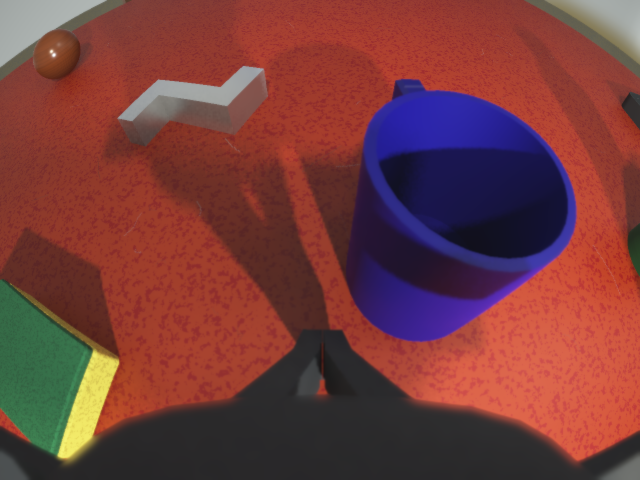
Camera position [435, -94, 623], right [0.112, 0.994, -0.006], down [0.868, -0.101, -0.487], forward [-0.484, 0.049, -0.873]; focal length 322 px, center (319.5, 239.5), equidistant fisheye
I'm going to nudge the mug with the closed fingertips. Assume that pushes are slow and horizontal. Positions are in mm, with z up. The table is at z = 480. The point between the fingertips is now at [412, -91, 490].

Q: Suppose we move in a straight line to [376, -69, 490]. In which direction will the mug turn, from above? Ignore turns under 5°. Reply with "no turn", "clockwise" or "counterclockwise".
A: clockwise
